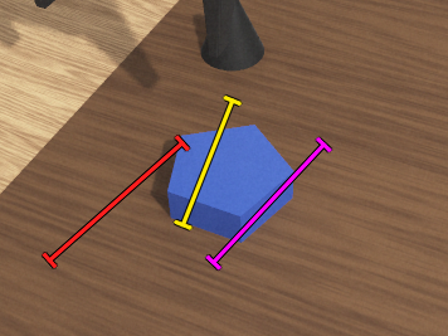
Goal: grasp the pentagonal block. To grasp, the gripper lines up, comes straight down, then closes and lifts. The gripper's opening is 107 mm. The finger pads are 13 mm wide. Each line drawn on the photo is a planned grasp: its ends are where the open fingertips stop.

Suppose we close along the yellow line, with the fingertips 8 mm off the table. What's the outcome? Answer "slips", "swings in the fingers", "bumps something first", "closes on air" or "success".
success
